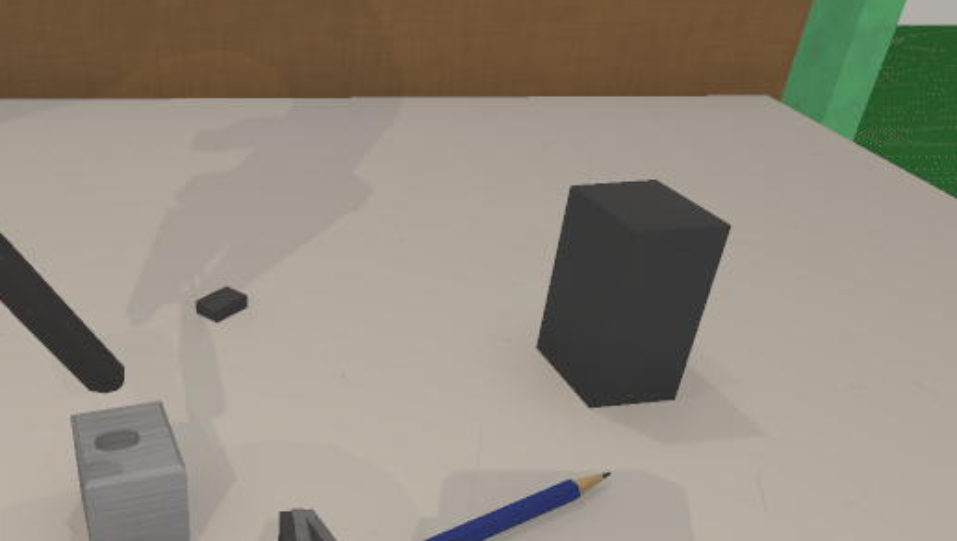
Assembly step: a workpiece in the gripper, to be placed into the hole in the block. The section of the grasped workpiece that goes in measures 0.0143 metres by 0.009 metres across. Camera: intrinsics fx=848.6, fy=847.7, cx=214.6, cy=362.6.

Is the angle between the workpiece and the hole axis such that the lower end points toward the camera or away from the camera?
away

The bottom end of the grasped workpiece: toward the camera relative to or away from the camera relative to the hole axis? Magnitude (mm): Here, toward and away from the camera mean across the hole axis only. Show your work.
Lower end at [112, 385], hole at [117, 440]
Gap along the axis ≈ 24.1 mm
Pushed straight in, it lands at [119, 446]
Its miss has a component of 6.5 px toward the camera
Scale that way ≈ 1.85 px/mm
Offset = 6.5 / 1.85 = 3.5 mm
Answer: toward, 3.5 mm

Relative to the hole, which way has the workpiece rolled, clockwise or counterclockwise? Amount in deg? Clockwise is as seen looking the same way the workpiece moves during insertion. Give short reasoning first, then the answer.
Across its lower end, its midline runs from [101, 388] to [123, 382]
Matched to the hole, that would run from [101, 392] to [123, 377]
So it's rolled about 26° clockwise
Answer: clockwise, 26°

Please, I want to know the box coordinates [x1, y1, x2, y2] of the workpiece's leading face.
[101, 377, 124, 393]

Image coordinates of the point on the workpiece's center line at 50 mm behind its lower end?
[10, 278]

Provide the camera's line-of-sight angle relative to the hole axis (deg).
53°

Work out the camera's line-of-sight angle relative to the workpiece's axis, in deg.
54°

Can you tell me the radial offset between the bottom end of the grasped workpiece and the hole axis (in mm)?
3.6 mm
